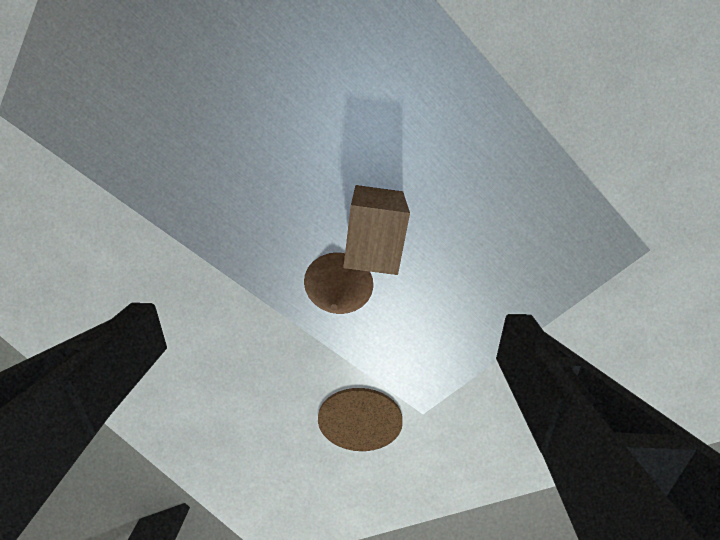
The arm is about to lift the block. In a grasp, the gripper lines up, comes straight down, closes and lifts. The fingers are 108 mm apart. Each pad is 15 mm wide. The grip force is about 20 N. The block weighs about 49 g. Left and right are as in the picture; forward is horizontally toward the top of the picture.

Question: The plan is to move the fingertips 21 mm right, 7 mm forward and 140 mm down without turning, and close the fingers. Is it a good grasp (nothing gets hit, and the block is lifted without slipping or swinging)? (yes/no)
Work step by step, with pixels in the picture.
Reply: Open fingertips: (303, 199) and (464, 202)
Their height above the table: 25 mm
Way in: clear.
The fingers overlap it by 31 mm from their tips.
Width at the pads: 36 mm
Once gripped, the pads press on it about 5° from head-on.
Weight: about 49 g
Center of mass: (375, 227), 18 mm horizontally from the middle of where it's gripped
The pads can hold that.
Answer: yes

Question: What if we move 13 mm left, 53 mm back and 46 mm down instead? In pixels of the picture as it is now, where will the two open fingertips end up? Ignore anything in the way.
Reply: (211, 359) and (424, 366)

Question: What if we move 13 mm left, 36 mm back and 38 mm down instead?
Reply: (199, 343) and (431, 351)

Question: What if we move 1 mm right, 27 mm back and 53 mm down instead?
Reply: (237, 308) and (457, 315)

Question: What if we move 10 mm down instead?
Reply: (177, 310) and (490, 319)
